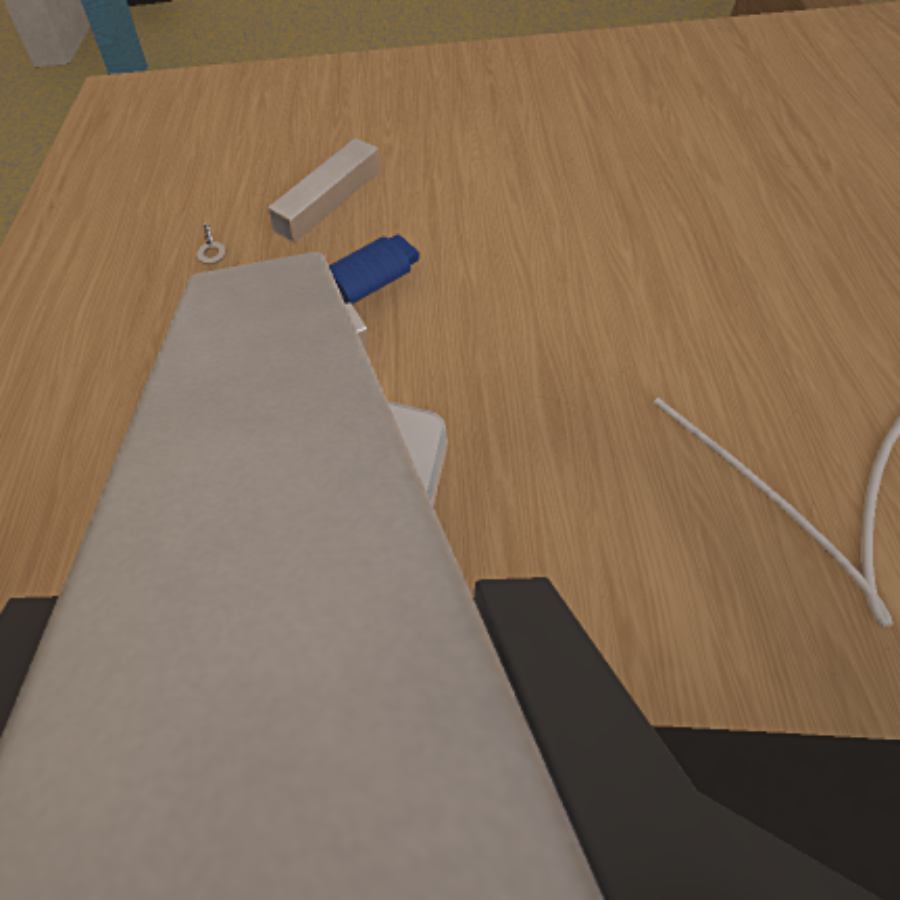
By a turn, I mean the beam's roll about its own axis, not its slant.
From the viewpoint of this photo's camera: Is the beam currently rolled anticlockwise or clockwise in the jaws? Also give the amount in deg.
Anticlockwise, 8 degrees

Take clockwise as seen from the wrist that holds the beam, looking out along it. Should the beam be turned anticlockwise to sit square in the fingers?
No

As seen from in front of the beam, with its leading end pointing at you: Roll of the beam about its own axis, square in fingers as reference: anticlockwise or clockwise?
Clockwise

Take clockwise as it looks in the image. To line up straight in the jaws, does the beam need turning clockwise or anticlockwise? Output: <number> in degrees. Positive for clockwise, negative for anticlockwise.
8
